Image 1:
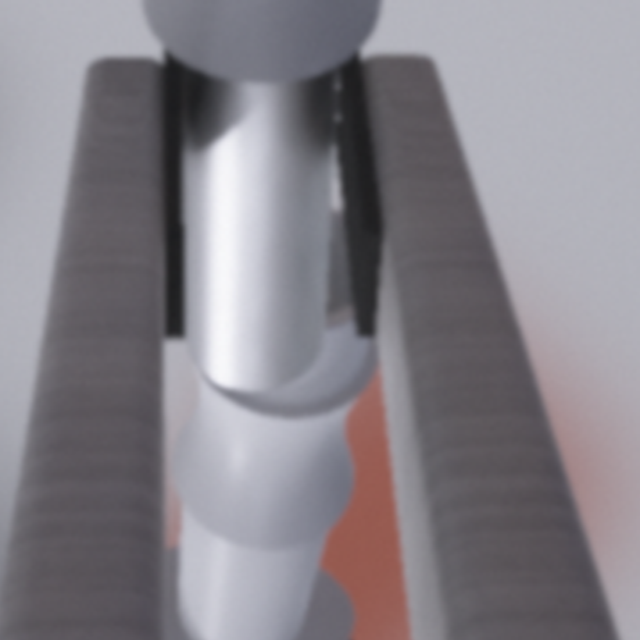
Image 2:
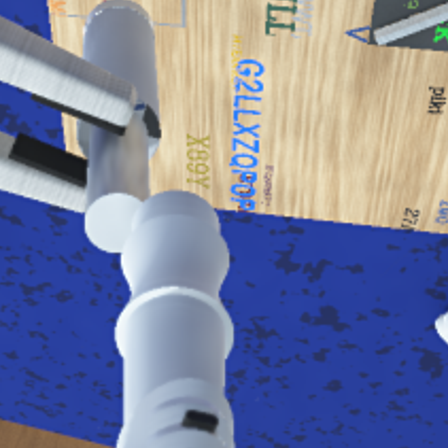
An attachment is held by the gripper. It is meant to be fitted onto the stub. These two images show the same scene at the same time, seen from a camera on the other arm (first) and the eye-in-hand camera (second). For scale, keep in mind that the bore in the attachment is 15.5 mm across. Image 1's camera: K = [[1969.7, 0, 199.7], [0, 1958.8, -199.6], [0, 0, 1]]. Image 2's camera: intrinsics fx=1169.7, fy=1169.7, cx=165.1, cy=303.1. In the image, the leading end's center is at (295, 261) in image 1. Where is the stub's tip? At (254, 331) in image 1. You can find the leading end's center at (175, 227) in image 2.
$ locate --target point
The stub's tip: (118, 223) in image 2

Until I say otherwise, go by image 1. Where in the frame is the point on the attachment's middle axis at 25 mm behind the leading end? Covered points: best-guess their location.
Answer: (273, 401)

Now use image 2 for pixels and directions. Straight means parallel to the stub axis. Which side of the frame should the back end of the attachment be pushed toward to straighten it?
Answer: Right

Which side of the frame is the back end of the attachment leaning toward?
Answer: Left

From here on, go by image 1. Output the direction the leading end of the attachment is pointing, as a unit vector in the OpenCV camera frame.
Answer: [0.07, -0.79, -0.60]

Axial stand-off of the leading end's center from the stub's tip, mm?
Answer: 2.8 mm

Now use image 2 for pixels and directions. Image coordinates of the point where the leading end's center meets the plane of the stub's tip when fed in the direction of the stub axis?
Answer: (175, 221)

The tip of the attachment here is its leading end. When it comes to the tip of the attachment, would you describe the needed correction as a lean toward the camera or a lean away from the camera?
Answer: Away

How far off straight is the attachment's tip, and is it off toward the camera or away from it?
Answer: 4°, toward the camera

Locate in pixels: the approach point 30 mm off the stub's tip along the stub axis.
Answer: (117, 296)

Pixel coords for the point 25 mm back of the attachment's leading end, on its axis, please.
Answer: (175, 295)

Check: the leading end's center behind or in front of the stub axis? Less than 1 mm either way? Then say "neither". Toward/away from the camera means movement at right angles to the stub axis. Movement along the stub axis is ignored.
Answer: neither

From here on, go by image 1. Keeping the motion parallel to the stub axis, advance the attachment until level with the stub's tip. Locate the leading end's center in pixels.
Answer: (296, 244)

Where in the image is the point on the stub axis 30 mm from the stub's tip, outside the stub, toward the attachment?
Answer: (250, 496)

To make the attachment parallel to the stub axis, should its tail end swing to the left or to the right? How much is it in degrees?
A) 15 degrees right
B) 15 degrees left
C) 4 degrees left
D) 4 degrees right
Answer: D

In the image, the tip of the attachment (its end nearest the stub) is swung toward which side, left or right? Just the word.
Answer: right
